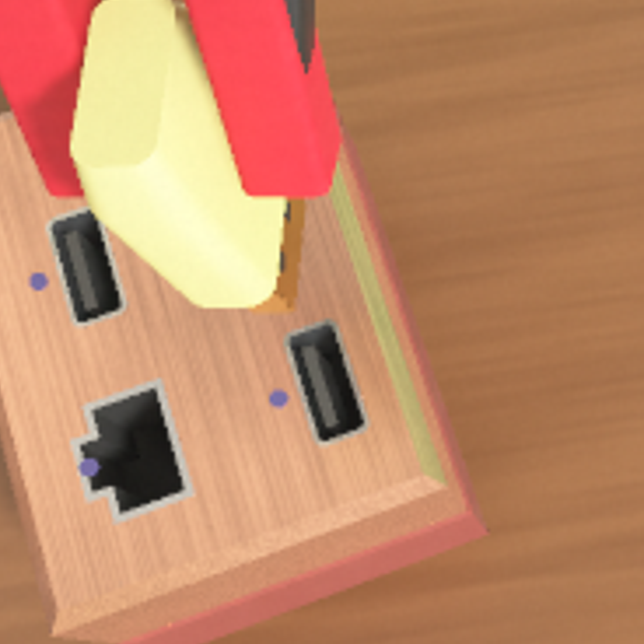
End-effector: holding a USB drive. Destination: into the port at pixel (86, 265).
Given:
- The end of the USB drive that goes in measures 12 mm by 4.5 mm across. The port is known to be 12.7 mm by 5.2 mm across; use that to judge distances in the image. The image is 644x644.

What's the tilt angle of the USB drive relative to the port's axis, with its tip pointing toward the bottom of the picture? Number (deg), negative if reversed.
4
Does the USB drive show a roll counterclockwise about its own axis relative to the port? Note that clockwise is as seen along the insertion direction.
no
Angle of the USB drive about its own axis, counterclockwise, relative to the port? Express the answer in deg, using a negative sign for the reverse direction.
-21
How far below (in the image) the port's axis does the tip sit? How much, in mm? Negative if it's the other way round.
4.9
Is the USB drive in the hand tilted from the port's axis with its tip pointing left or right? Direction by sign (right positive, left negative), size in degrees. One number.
5
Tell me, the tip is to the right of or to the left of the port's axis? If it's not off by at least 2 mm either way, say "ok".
right
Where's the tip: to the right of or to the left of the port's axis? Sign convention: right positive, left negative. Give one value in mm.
26.8
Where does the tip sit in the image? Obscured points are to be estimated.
(279, 256)
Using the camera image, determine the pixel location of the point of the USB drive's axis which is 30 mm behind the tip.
(170, 131)
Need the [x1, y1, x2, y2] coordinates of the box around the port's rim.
[49, 208, 123, 324]
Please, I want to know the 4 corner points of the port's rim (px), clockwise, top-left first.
(49, 223), (94, 208), (123, 308), (77, 324)
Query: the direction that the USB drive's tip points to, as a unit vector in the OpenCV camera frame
[0.05, 0.37, 0.93]
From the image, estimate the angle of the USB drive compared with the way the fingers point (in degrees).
21°
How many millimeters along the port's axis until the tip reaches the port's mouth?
21.7 mm
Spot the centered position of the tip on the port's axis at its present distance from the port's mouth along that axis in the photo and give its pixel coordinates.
(14, 206)
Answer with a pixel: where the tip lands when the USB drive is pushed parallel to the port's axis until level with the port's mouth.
(320, 309)
